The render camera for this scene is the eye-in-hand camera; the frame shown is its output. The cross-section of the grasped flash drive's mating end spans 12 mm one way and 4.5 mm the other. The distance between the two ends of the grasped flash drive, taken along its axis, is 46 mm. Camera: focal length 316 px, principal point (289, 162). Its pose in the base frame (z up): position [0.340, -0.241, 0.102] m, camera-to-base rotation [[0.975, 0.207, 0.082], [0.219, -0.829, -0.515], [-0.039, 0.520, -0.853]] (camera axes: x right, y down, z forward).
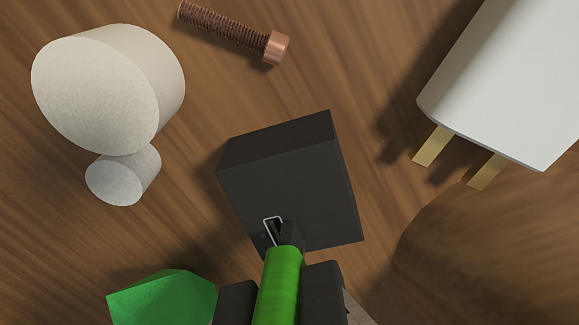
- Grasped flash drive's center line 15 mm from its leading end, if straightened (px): (292, 270)

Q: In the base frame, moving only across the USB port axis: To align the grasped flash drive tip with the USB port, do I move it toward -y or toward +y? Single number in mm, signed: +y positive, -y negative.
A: -2.5
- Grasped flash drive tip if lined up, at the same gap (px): (277, 236)
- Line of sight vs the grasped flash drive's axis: 49 degrees
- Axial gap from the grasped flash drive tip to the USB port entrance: 2.0 mm
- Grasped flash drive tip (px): (294, 233)
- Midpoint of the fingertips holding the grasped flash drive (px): (280, 282)

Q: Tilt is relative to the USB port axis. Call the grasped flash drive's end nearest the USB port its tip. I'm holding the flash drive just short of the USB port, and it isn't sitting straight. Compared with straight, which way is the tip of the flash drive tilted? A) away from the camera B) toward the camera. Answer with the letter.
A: B

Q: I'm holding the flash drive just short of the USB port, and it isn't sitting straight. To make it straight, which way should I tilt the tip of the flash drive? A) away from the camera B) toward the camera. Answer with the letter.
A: A

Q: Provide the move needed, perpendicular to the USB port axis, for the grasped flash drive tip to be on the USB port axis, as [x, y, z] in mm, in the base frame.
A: [-5.2, -2.5, 0.0]
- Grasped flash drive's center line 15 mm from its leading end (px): (289, 272)

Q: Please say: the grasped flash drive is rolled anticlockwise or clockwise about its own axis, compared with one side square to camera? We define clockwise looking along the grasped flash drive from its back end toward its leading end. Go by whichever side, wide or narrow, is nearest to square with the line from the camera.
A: Anticlockwise

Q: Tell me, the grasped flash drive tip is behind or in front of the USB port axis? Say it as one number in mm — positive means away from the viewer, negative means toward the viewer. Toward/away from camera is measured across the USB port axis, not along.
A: -1.7

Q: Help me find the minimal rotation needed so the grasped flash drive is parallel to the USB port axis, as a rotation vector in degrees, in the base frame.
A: [-5, 3, 0]
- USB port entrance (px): (277, 232)

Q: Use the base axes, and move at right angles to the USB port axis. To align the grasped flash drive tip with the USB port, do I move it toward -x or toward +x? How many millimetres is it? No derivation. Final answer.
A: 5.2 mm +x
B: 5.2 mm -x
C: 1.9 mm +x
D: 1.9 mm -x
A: B
